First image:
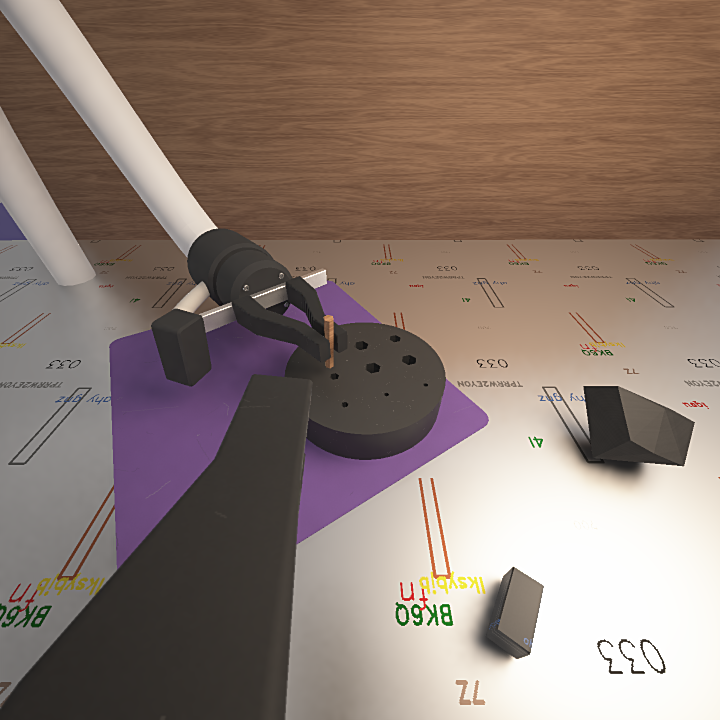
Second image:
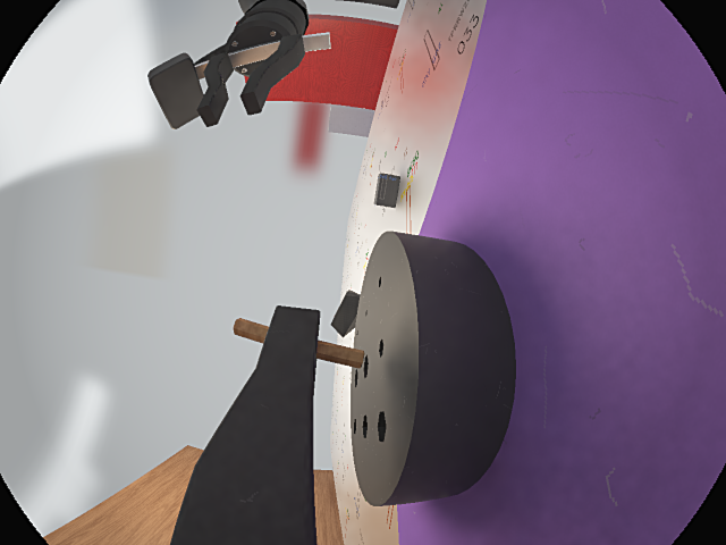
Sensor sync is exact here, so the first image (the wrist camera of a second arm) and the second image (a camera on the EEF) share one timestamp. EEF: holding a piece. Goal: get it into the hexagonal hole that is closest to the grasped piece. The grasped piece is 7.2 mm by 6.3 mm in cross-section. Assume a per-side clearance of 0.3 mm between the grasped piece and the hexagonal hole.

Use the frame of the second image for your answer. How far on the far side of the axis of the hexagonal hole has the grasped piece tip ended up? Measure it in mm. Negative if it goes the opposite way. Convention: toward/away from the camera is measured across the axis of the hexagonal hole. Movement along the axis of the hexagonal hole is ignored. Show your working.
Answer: The second image: leading end at [362, 359], hexagonal hole at [381, 348]
The first image: leading end at [329, 365], hexagonal hole at [334, 376]
Let g be the gap along the axis, d the offset away from the second image's camera, and s the offset downward in the second image
s ≈ 5.0 mm
In the second image it looks 6.7 mm out along the axis: 0.97 g + 0.23 d - 0.01 s = 6.7
In the first image it looks -3.2 mm across the axis (right is positive): 1.0 d + 0.09 s = -3.2
Solving: g = 7.8 mm, d = -3.6 mm
So: -3.6

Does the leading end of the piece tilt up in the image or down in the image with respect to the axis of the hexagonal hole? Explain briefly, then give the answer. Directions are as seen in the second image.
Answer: Leading end at [362, 359]
50 mm back along its center line: [239, 326]
If it were straight, that would be at [233, 345]
The difference has a component of 19.2 px up in the image
At about 2.55 px/mm, that's 19.2 / 2.55 = 7.5 mm
Its rear end leans asin(7.5 / 50) = 9° that way, so its leading end points down in the image
So: down

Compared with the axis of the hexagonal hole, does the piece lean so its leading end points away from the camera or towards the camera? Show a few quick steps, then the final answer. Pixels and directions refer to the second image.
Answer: If it were straight, the piece would be seen about 81° from end-on
It's seen about 84° from end-on
Its rear end leans 84 - 81 = 3° away from the camera, so its leading end points towards the camera
So: towards
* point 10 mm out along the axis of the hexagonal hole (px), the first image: [333, 367]
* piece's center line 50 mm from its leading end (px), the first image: [328, 319]
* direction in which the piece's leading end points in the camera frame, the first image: [-0.06, 0.64, 0.77]
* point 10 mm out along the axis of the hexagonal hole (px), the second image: [356, 346]
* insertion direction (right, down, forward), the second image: [0.99, 0.11, 0.13]
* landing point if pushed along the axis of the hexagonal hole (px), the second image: [382, 360]
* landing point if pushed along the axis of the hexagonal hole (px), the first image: [330, 372]

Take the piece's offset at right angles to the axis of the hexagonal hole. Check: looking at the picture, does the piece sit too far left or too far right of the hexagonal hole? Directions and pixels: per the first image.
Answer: Too far left
